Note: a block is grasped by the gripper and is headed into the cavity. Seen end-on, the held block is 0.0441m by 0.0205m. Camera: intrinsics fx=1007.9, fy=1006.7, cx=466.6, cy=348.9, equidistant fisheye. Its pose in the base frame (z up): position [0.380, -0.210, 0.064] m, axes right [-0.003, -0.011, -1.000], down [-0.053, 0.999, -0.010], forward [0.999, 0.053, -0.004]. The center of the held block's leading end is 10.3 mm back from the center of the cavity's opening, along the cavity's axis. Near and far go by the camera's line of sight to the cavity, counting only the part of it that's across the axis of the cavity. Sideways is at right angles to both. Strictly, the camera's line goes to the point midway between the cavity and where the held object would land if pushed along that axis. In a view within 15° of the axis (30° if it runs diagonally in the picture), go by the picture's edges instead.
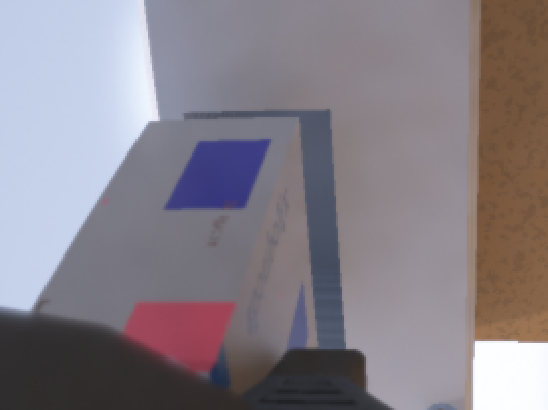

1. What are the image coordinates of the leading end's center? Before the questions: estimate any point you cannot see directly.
(240, 258)
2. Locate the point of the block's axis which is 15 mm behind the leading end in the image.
(220, 318)
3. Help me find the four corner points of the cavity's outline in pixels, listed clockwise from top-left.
(183, 112), (330, 109), (346, 365), (220, 363)
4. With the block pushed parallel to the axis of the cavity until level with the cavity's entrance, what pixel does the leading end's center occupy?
(253, 223)
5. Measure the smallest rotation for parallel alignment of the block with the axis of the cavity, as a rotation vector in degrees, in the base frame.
[0, 0, 0]
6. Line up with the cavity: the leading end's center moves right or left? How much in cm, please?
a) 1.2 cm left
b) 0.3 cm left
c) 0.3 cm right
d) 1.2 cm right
c
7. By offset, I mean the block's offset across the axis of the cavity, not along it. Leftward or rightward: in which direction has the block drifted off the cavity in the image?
Leftward
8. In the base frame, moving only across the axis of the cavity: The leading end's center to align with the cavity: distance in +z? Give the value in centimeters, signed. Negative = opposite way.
-0.2
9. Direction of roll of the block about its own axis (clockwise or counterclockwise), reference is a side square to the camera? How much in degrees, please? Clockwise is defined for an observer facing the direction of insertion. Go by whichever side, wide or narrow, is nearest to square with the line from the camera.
23° counterclockwise
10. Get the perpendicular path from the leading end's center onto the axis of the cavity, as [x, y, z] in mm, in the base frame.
[2.2, 3.4, -2.0]
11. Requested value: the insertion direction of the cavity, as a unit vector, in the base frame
[0.84, -0.55, 0.00]
